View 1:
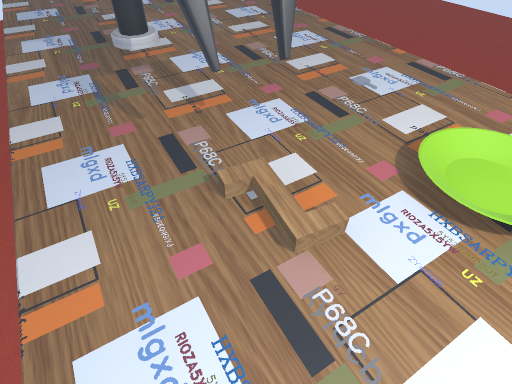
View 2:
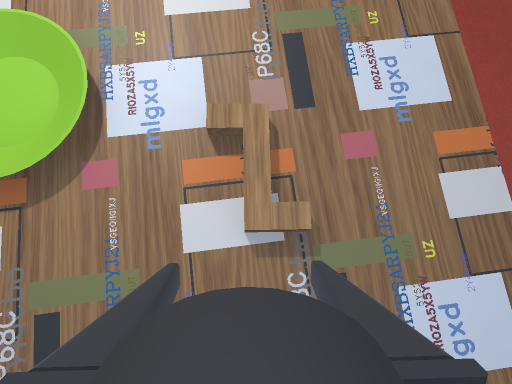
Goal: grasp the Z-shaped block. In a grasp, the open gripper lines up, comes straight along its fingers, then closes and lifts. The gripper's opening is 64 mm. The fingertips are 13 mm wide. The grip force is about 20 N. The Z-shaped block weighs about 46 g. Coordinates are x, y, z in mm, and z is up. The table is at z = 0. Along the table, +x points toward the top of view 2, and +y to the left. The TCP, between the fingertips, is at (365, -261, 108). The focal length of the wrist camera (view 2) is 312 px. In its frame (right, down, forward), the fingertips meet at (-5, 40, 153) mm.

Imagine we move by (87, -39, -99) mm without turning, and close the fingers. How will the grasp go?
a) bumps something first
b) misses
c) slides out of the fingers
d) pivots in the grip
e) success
a
